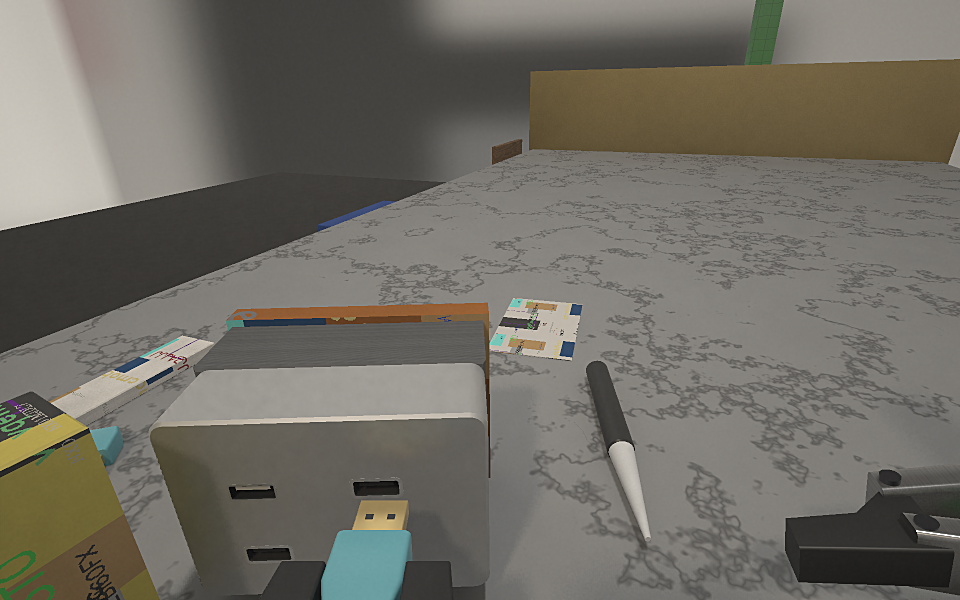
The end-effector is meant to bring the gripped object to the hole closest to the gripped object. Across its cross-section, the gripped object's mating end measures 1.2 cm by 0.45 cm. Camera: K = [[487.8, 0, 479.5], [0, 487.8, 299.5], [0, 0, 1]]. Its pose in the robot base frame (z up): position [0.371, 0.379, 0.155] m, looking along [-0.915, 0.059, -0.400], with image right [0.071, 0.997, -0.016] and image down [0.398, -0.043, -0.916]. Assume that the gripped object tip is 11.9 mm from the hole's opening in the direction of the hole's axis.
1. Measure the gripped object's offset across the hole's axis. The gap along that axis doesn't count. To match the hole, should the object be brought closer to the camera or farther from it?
Farther
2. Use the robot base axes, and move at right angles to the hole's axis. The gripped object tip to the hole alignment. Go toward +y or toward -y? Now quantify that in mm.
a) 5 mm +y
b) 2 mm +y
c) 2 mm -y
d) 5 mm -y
d
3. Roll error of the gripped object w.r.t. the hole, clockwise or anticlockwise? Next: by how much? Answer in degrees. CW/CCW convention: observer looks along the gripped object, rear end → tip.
clockwise, 1 deg
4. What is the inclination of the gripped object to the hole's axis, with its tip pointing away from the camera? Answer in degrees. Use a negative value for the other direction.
3
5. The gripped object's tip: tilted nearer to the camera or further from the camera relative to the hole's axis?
further
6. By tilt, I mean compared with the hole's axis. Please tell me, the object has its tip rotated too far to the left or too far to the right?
Too far to the right.
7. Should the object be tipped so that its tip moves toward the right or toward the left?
Its tip should move toward the left.
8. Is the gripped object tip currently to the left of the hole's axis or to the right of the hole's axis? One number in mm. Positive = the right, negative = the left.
3
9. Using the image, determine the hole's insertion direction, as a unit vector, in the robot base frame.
[-1.00, 0.04, 0.00]
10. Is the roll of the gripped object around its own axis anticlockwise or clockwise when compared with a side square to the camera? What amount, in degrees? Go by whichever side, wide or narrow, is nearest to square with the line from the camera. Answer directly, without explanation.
anticlockwise, 15 deg
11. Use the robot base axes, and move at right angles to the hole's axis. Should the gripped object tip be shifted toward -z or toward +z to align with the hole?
-z
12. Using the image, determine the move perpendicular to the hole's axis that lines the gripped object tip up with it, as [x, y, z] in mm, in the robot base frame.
[-0.2, -4.8, -5.4]
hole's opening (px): [376, 488]
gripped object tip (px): [385, 506]
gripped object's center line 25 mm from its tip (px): [363, 595]
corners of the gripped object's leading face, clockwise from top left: [361, 499], [408, 499], [409, 513], [362, 513]
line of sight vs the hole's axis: 45 deg
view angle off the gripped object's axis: 44 deg
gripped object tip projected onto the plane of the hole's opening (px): [391, 472]
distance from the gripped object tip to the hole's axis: 7 mm
